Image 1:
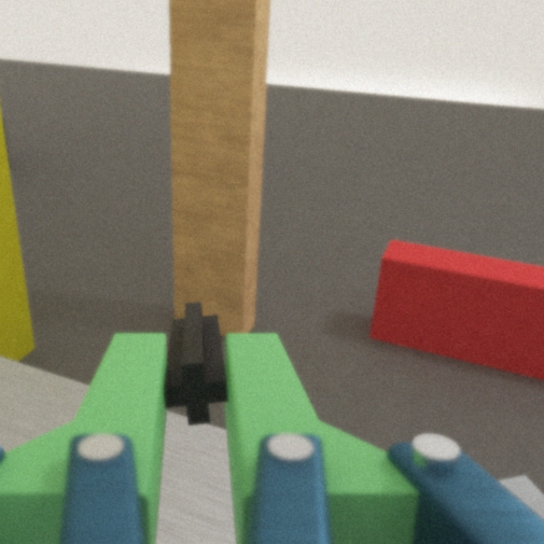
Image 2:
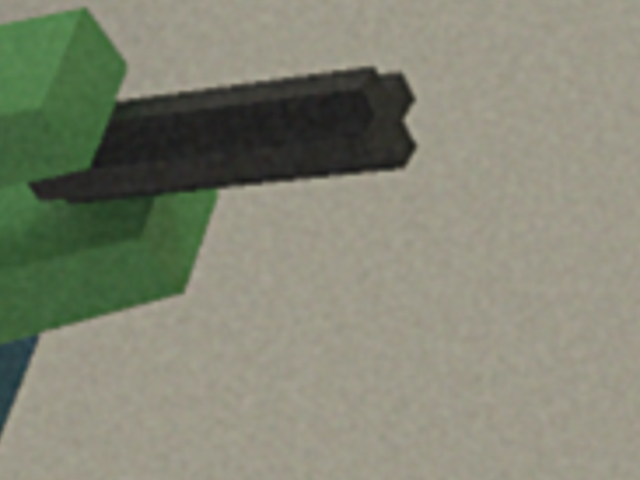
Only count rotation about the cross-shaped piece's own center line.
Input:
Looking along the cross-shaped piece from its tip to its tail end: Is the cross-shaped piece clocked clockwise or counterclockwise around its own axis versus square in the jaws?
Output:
Clockwise
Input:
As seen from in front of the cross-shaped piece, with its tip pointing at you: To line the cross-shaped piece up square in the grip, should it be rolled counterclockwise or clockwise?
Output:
Counterclockwise
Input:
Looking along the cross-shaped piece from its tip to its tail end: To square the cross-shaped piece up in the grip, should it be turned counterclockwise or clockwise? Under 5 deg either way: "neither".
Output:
Counterclockwise
